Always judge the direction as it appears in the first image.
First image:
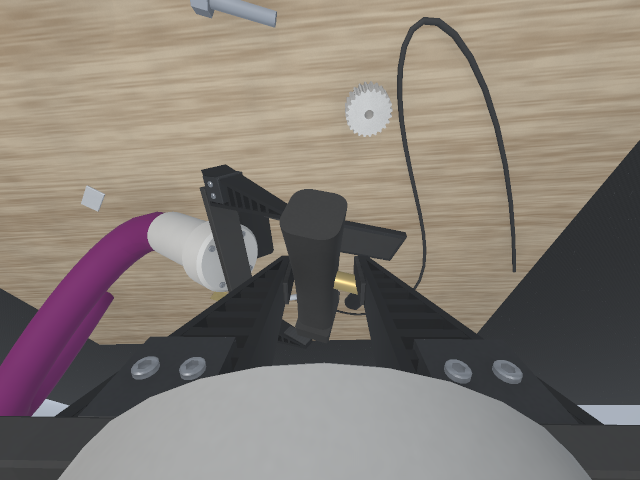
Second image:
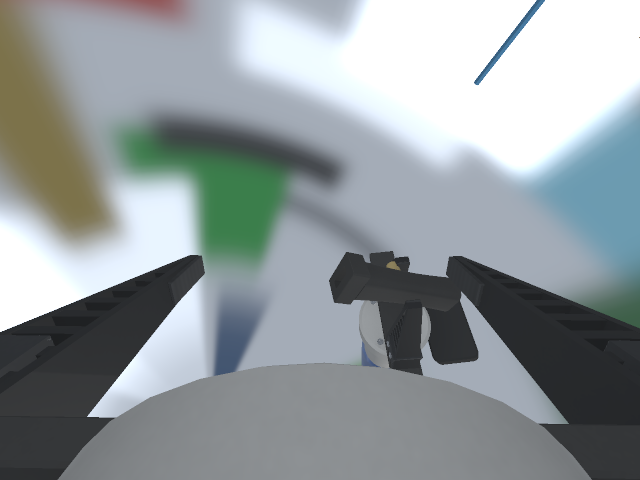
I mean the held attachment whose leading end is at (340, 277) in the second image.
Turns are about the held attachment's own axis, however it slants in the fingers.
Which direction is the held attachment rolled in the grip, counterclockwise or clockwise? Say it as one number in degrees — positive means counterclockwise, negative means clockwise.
-16
